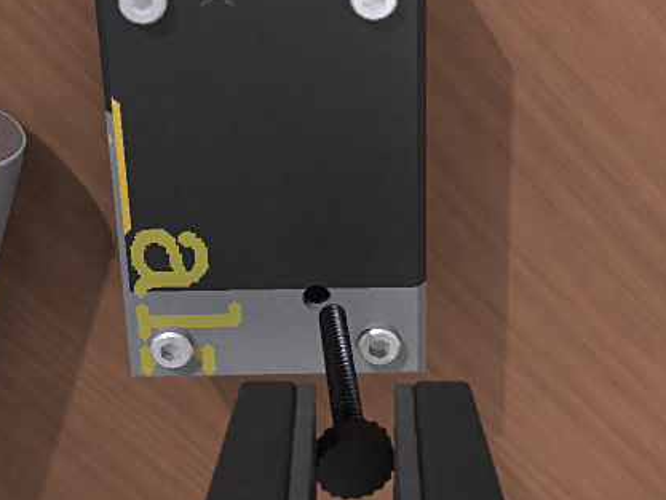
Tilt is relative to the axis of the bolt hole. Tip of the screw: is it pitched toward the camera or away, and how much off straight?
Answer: Toward, 3°
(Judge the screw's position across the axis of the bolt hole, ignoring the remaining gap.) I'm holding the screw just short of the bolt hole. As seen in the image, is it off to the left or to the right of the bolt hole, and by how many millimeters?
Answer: To the right, 1.7 mm
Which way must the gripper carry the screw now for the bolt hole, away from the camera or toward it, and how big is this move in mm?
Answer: Away from the camera, 1.3 mm.
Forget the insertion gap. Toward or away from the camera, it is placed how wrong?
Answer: Too much toward the camera
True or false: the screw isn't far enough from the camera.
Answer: True
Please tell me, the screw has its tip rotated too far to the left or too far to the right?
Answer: Too far to the left.
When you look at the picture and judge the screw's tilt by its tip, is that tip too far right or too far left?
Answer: The tip is too far left.
